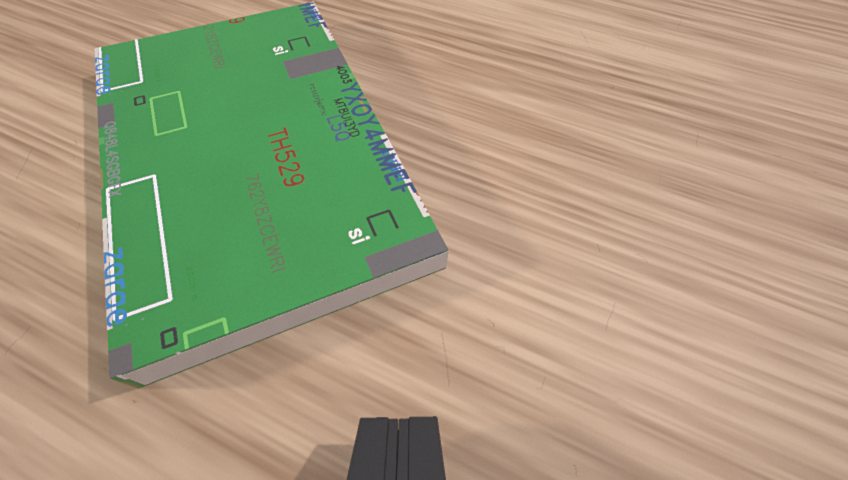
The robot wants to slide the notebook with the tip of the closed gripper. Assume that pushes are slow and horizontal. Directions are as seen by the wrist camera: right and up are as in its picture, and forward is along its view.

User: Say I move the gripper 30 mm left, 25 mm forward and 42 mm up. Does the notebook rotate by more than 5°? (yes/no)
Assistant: no

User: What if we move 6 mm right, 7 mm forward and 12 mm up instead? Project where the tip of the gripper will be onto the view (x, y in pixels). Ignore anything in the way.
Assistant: (427, 377)
